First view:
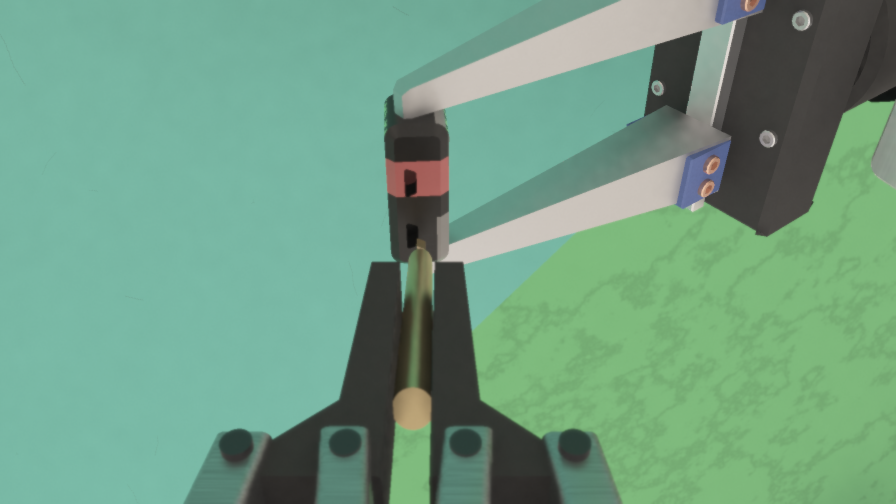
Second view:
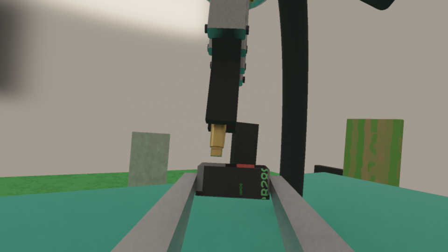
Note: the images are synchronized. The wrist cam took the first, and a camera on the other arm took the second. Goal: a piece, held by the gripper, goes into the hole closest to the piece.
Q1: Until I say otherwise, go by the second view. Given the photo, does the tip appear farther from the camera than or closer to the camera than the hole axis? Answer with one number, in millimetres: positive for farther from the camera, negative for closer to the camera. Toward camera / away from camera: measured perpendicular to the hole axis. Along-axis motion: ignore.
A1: -1.6
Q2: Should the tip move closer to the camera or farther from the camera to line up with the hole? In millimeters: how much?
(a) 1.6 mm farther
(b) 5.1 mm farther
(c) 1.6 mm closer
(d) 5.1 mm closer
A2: a
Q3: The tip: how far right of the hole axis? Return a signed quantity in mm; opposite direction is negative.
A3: -0.7
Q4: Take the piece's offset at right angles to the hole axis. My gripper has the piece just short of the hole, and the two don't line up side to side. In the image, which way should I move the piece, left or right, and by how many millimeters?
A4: Right, 0.7 mm
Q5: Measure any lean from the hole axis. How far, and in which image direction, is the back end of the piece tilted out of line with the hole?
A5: 2° to the right
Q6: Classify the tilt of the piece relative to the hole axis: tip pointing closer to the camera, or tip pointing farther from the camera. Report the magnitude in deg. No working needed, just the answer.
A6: Closer, 4 deg
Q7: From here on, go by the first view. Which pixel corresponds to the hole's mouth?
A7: (412, 236)
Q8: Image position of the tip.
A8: (421, 249)
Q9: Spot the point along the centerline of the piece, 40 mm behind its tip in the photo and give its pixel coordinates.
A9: (414, 386)
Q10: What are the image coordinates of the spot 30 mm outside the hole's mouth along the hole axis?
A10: (417, 331)
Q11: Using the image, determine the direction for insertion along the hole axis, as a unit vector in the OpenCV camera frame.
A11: [-0.07, -0.61, 0.79]
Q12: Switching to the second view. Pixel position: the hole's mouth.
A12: (216, 164)
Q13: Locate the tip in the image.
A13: (215, 156)
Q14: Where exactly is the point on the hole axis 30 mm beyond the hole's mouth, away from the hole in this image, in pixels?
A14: (220, 111)
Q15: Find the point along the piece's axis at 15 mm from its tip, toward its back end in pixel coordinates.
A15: (218, 129)
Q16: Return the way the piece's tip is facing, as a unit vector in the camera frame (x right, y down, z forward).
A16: [-0.09, 0.93, -0.36]
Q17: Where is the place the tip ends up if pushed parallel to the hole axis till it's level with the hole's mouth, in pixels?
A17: (215, 164)
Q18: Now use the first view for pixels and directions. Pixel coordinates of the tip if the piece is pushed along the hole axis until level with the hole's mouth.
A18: (420, 237)
